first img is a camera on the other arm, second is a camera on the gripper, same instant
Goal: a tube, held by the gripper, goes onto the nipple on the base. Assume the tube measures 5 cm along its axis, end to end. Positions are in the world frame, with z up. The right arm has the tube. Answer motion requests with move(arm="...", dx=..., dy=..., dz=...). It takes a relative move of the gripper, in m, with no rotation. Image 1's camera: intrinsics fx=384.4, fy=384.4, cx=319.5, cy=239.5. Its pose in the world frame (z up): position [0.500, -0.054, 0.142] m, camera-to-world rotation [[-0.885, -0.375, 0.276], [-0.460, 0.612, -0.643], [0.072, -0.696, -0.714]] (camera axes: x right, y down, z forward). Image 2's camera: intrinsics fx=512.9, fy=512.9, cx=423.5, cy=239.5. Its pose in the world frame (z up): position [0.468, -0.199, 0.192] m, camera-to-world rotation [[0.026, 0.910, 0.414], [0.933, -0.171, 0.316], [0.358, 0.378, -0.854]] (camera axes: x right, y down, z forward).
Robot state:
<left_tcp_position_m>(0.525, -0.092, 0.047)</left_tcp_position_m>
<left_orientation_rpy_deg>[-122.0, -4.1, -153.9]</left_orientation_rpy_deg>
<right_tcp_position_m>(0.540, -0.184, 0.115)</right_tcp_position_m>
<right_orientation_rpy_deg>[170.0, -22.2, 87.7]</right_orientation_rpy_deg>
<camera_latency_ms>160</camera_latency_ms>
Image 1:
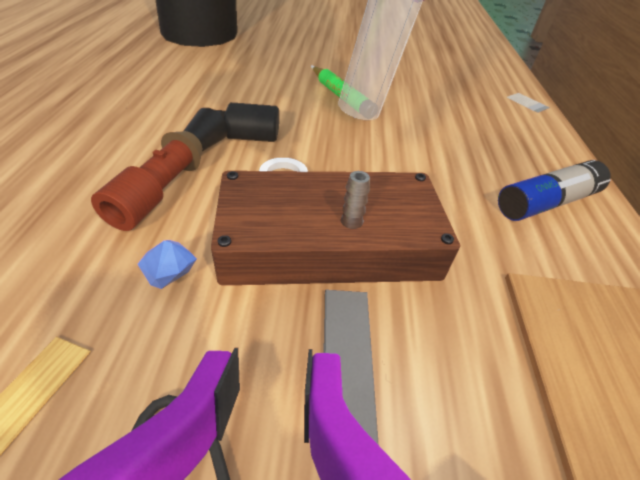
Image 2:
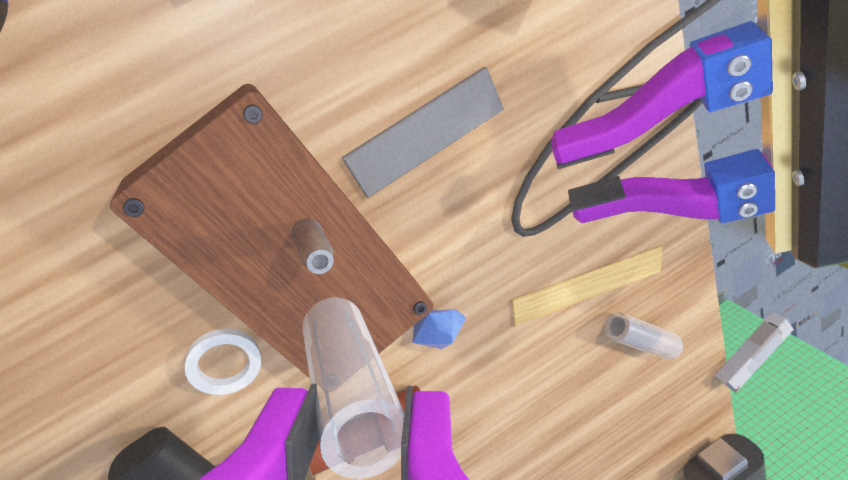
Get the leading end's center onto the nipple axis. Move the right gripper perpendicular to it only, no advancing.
move(arm="right", dx=-0.006, dy=0.002, dz=0.000)
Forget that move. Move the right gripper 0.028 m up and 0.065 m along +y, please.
move(arm="right", dx=0.000, dy=0.065, dz=0.028)
